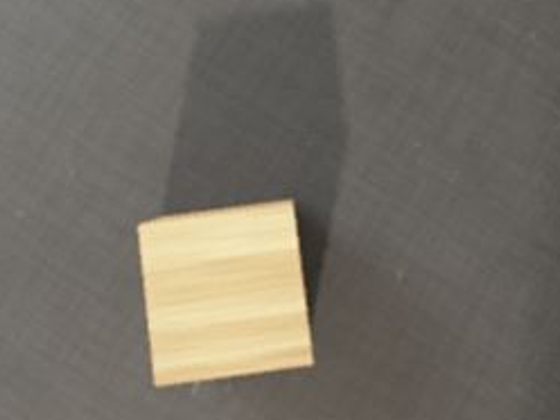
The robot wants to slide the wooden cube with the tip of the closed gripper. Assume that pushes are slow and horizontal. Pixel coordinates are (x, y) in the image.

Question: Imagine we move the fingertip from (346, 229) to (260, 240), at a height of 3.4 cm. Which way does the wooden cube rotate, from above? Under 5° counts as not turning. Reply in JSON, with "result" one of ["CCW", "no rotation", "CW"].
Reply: {"result": "CCW"}
